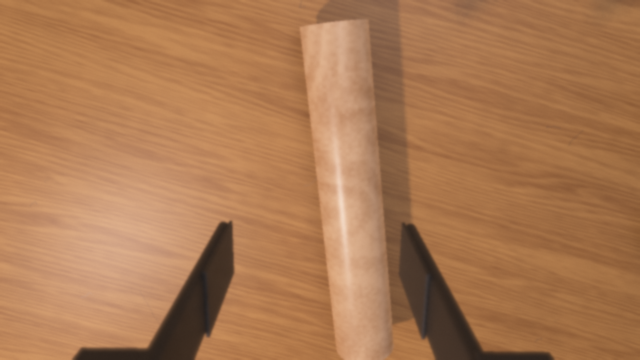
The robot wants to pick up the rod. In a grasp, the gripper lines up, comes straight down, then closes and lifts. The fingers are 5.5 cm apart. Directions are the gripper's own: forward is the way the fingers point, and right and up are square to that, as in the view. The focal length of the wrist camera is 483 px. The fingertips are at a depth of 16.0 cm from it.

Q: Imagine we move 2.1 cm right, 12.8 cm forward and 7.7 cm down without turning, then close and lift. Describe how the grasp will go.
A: It's held firmly, and lifts cleanly.

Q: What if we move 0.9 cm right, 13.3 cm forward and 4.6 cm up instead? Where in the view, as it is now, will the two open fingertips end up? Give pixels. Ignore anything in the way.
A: (287, 79) and (383, 80)
